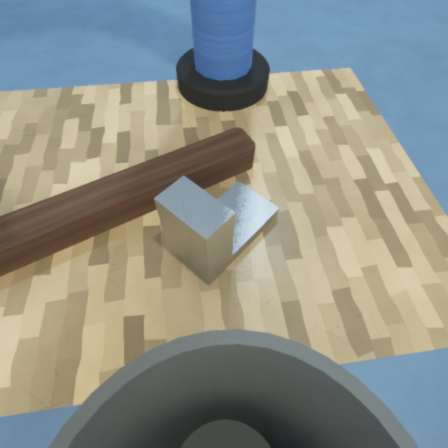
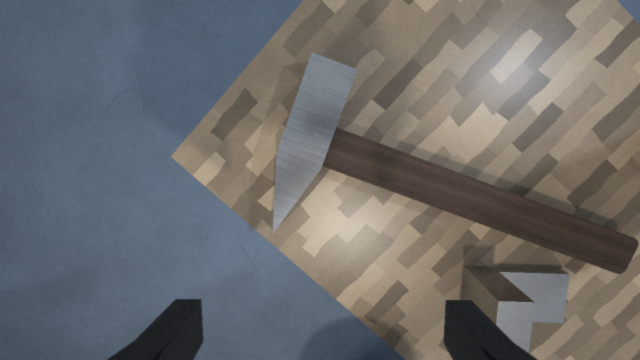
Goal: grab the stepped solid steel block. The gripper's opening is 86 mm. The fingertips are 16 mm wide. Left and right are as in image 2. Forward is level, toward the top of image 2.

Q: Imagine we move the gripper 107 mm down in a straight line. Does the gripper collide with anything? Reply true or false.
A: false
